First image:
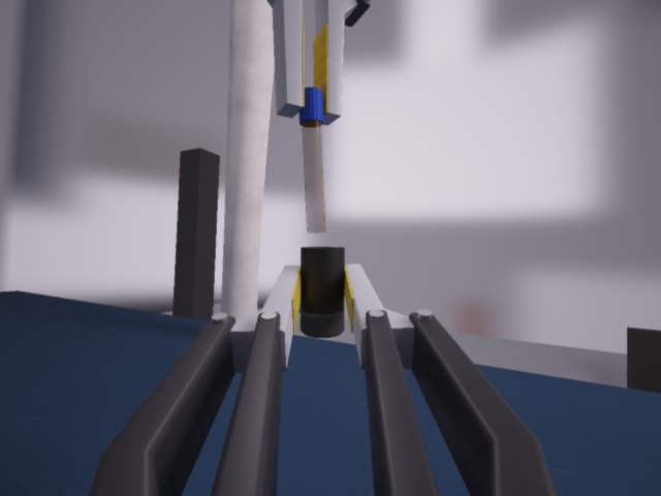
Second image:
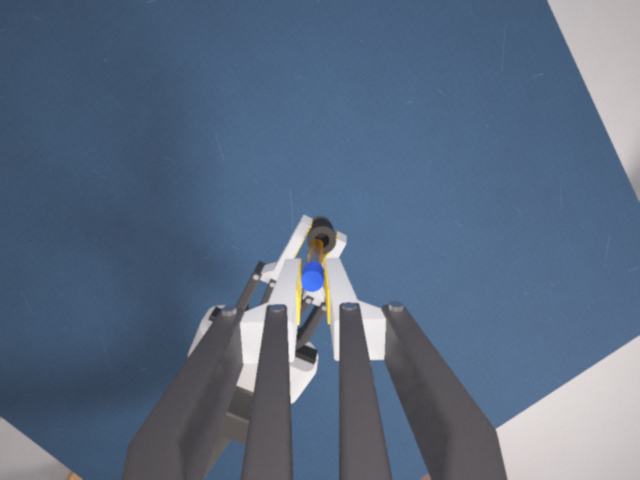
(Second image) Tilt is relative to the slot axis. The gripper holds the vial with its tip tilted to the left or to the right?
The tip is tilted to the right.
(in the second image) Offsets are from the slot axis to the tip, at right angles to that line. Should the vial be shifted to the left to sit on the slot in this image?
No
